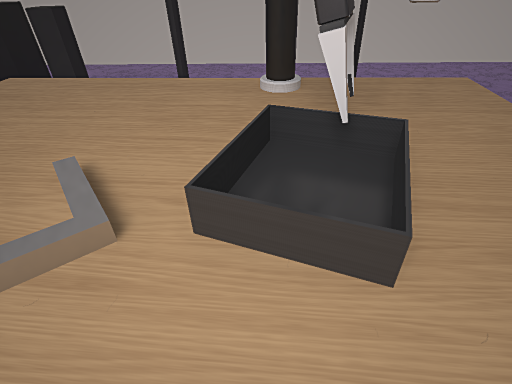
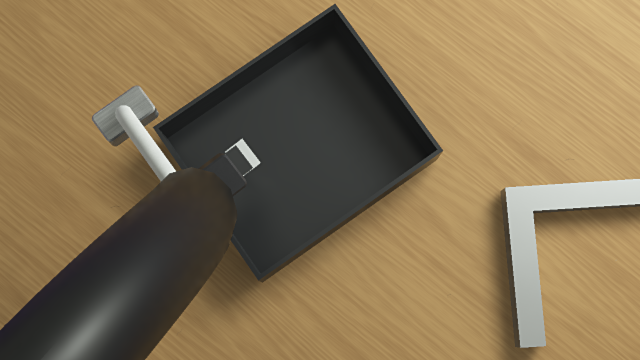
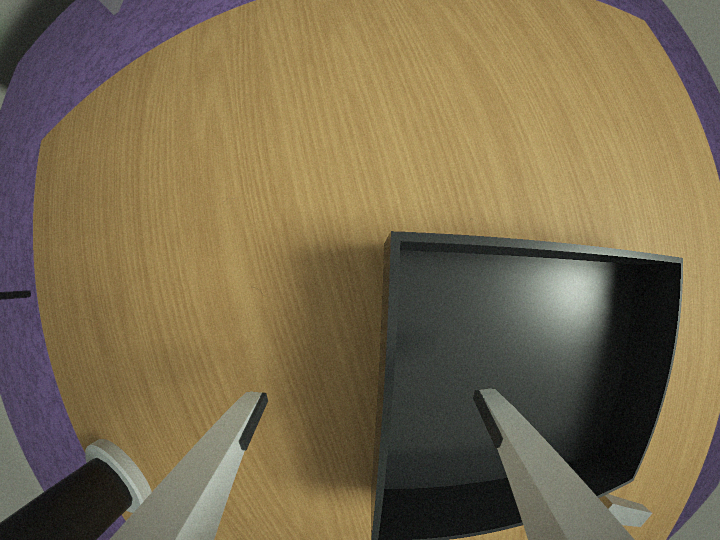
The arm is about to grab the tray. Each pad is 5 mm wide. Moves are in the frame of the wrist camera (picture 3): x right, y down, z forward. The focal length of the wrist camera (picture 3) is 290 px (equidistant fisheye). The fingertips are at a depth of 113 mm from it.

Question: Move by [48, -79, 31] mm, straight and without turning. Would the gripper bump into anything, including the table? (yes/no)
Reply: yes

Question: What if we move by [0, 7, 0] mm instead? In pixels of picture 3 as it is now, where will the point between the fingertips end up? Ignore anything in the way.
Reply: [370, 414]

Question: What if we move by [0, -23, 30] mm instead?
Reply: [368, 333]

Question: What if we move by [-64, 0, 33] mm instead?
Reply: [251, 369]

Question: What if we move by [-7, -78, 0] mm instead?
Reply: [353, 211]

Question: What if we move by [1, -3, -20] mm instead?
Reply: [376, 416]

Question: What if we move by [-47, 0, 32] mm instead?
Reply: [280, 372]

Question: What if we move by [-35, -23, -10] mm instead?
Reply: [279, 355]

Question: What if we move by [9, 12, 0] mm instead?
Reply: [390, 423]
